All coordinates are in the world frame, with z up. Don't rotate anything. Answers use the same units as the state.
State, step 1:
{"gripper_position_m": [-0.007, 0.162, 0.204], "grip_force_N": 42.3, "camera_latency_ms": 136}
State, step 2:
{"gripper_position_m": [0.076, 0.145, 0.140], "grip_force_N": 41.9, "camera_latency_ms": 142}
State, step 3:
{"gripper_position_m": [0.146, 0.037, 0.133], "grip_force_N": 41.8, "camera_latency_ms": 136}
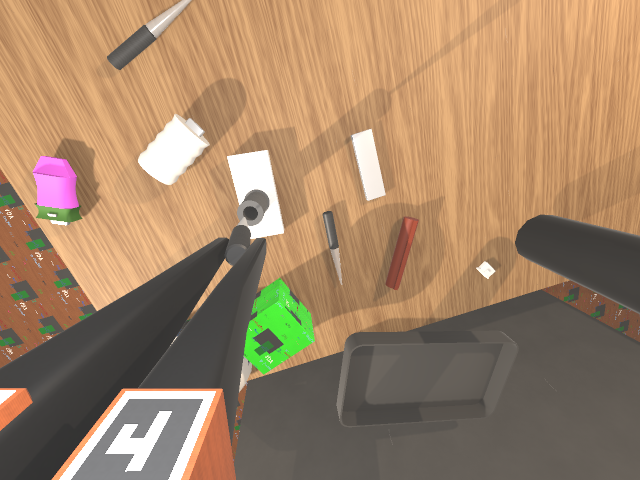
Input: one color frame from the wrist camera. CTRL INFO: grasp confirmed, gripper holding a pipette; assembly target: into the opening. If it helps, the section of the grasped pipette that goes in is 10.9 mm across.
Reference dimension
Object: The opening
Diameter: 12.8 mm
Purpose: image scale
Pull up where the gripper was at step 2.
[0.076, 0.145, 0.140]
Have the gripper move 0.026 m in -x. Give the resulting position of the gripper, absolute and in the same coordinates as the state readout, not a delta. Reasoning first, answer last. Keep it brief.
Now at [0.146, 0.037, 0.133]
Move by [-0.026, 0.000, 0.000]
x: 0.146 - 0.026 = 0.120
y: 0.037 + 0.000 = 0.037
z: 0.133 + 0.000 = 0.133
Answer: [0.120, 0.037, 0.133]
